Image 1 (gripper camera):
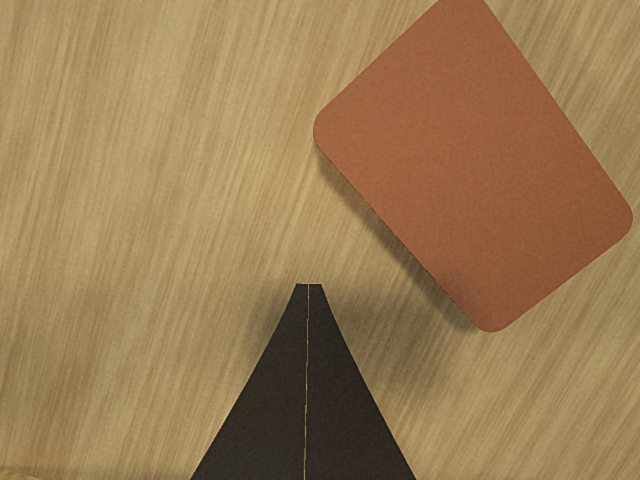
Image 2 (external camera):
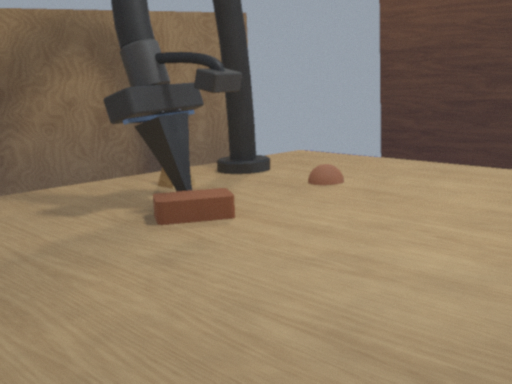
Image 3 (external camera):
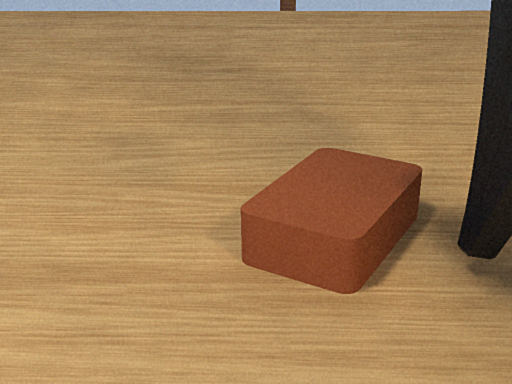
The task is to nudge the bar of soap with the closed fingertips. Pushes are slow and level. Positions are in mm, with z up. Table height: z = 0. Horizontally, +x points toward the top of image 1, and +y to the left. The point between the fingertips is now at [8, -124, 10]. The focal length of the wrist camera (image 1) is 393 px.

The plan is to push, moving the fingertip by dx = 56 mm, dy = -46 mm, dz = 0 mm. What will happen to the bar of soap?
It slides, and turns clockwise by about 25° (seen from above).

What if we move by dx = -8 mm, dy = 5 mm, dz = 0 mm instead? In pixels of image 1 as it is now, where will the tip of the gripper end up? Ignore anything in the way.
[295, 318]

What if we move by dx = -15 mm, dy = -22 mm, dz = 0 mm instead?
[368, 335]
